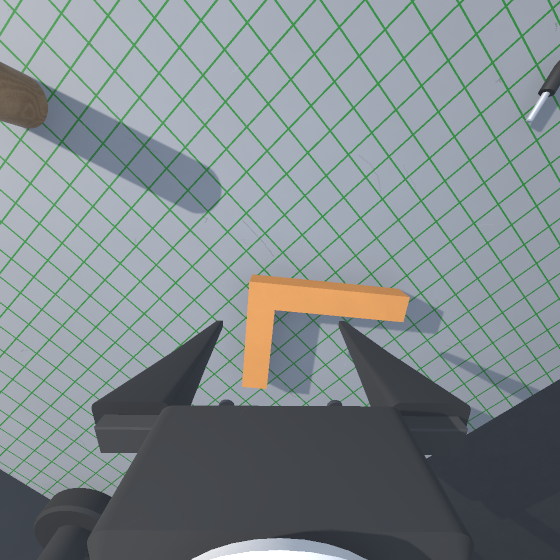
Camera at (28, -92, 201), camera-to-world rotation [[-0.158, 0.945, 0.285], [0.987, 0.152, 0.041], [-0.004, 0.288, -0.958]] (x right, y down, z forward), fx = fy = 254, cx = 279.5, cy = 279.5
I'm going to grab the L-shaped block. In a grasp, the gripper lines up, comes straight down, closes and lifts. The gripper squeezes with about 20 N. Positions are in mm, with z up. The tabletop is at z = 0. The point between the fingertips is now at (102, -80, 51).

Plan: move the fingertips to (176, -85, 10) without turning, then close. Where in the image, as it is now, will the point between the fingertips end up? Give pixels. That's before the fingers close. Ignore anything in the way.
(262, 377)

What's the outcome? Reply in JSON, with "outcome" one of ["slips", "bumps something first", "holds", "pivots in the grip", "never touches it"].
{"outcome": "holds"}
